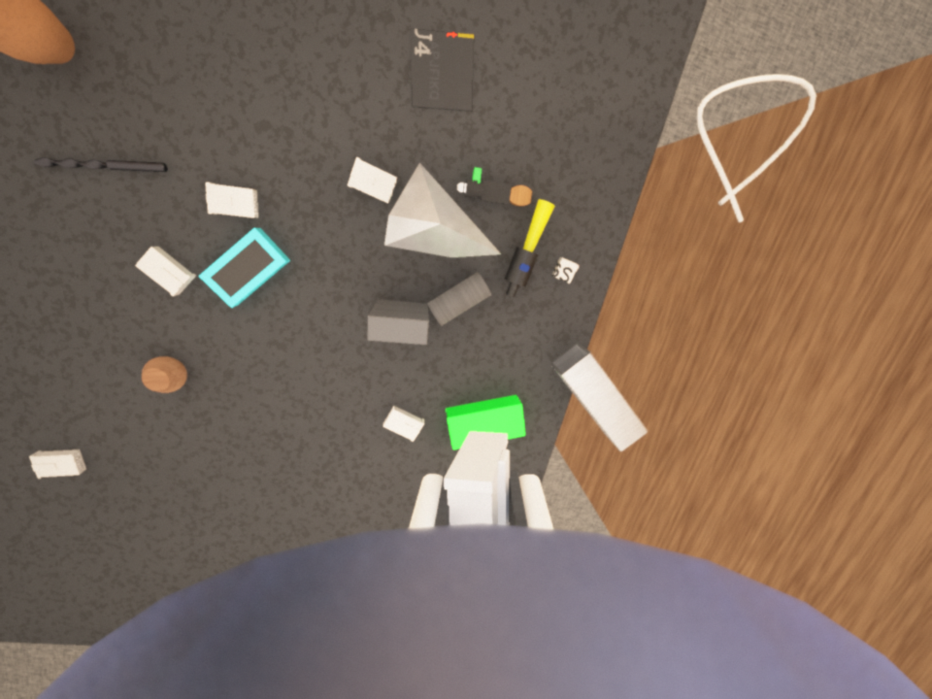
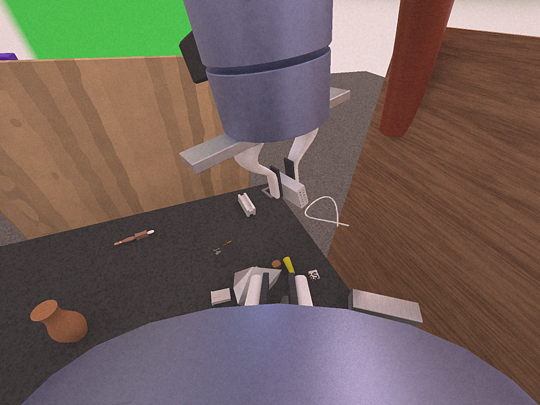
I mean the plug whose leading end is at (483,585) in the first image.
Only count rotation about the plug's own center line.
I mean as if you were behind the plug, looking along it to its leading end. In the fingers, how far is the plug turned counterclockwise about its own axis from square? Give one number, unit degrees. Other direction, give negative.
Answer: -11

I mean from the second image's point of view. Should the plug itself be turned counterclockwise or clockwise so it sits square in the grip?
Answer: Clockwise

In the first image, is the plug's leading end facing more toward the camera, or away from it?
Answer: Away
